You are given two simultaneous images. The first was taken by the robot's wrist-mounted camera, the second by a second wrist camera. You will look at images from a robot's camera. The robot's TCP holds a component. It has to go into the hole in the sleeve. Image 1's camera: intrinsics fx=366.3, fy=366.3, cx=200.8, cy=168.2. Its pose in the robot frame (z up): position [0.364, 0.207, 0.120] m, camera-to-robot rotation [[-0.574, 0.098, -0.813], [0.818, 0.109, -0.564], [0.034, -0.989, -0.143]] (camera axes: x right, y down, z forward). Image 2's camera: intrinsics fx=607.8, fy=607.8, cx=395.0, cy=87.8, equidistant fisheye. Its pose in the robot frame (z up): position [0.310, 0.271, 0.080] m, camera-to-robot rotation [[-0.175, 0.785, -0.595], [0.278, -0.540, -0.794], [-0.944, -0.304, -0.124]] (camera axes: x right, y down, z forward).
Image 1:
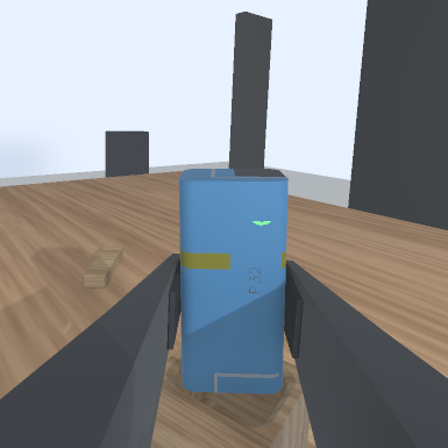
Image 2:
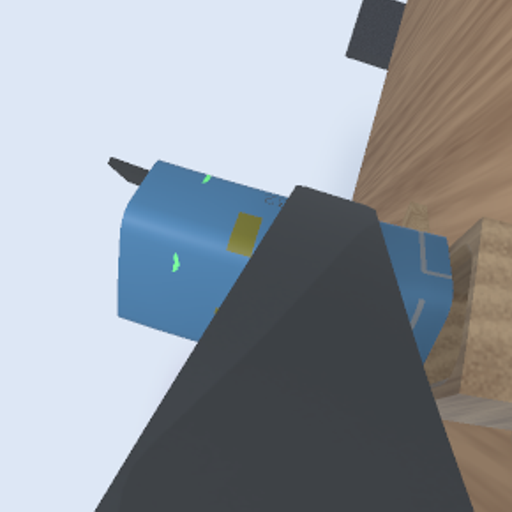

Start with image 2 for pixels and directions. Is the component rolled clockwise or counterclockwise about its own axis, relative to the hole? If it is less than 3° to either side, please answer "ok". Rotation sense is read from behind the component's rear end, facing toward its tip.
counterclockwise

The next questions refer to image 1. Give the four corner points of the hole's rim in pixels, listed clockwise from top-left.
(166, 375), (210, 338), (293, 375), (258, 427)

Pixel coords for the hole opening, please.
(230, 375)

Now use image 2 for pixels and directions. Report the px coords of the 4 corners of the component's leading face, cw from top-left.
(446, 228), (455, 301), (405, 399), (403, 325)

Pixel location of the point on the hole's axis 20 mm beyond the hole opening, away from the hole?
(334, 299)

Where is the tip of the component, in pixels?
(426, 315)

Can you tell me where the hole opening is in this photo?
(434, 324)

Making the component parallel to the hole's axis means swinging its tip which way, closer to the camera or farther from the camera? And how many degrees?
farther, 1°

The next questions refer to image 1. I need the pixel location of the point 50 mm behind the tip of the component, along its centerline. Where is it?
(232, 201)

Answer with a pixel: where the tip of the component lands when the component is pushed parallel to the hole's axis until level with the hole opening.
(230, 370)

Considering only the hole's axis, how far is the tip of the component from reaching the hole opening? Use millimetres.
2 mm

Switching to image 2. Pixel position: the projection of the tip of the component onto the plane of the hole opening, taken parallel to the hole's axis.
(433, 316)

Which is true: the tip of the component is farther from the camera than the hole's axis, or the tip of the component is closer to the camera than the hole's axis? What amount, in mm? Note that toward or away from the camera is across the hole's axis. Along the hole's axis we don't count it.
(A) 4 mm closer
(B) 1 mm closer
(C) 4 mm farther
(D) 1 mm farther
D

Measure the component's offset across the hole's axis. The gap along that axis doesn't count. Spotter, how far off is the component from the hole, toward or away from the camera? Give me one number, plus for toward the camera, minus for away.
-1 mm

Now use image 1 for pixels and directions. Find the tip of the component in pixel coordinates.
(231, 365)

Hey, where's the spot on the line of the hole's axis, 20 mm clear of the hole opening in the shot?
(233, 311)

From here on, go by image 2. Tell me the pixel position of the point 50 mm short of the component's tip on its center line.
(175, 251)

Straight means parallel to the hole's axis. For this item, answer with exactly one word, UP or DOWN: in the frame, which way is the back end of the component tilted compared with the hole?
DOWN

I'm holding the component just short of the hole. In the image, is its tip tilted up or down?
Up

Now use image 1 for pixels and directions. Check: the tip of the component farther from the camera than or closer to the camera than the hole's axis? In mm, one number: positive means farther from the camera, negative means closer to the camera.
2
